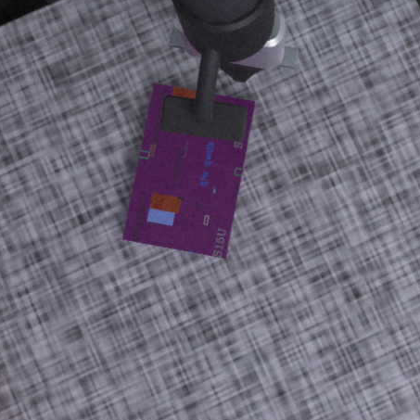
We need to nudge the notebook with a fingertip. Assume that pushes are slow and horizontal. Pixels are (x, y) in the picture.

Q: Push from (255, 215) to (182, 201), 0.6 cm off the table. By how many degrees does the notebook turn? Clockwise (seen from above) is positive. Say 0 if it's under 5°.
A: 26
